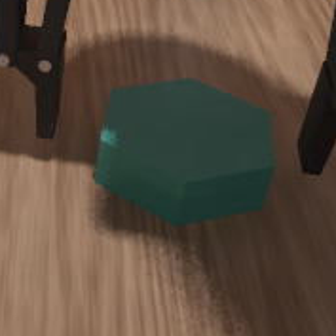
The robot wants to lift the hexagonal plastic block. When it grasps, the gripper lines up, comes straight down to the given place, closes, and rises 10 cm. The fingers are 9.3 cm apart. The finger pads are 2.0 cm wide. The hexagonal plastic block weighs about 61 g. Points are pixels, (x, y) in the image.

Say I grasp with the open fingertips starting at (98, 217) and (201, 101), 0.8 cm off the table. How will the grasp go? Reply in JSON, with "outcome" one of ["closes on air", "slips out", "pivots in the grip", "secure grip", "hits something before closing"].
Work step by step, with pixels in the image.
Way in: clear.
The fingers overlap it by 1.2 cm from their tips.
Width at the pads: 6.3 cm
Once gripped, the pads press on it head-on.
Weight: about 61 g
Center of mass: (183, 146), 0.8 cm horizontally from the middle of where it's gripped
The pads can hold that.
Answer: {"outcome": "secure grip"}
